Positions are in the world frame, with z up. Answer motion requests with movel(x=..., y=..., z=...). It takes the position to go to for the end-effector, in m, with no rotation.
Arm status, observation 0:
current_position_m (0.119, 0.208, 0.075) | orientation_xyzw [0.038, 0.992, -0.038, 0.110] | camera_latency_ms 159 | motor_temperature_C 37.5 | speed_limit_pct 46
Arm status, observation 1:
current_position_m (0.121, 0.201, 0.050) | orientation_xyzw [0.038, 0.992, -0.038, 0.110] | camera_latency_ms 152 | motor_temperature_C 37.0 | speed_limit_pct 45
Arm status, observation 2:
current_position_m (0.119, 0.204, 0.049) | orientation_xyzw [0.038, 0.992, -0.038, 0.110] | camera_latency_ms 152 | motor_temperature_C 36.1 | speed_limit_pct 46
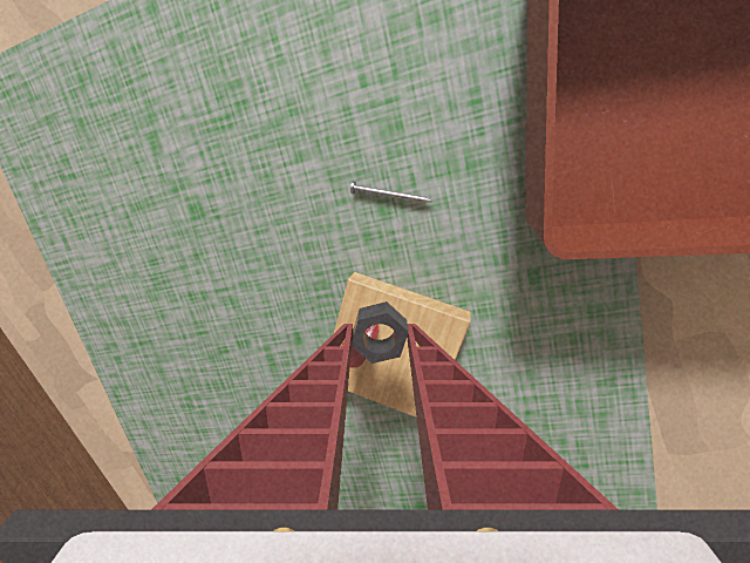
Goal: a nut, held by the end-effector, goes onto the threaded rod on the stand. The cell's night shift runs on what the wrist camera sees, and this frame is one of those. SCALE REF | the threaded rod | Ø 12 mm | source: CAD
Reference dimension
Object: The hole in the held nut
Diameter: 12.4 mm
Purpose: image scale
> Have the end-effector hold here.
movel(x=0.119, y=0.204, z=0.049)
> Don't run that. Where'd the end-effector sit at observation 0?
(0.119, 0.208, 0.075)
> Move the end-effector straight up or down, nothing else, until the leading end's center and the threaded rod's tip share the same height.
movel(x=0.119, y=0.204, z=0.045)
